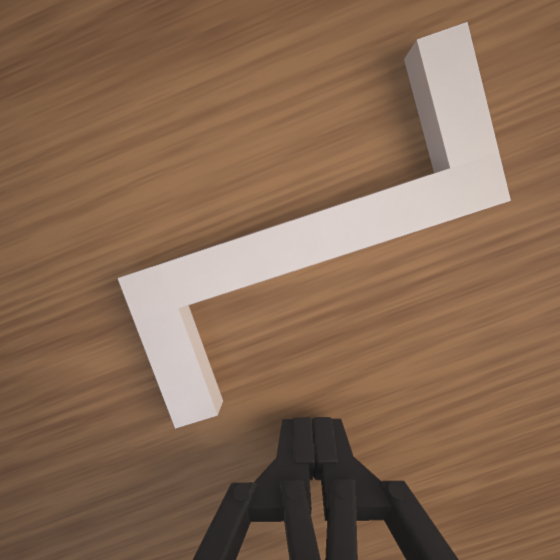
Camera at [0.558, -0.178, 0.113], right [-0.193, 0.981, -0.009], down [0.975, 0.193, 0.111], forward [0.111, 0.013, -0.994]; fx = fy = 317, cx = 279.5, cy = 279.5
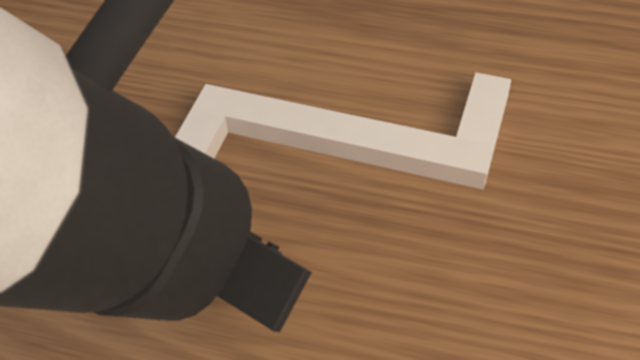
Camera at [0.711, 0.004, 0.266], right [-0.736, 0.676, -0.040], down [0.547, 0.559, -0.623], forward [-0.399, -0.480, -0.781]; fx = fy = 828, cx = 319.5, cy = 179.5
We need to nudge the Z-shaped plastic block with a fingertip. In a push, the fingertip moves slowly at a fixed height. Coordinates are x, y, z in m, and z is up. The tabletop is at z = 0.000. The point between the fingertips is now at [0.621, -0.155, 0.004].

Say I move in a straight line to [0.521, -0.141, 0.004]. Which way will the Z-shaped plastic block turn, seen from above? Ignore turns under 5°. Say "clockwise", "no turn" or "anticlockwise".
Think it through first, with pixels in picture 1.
The push goes from [311, 427] to [412, 154].
In picture 1, it goes mostly up.
The center of mass is at [309, 240].
The push's line passes right of the center of mass.
Pushing up, right of the center of mass, turns it counterclockwise.
Answer: anticlockwise
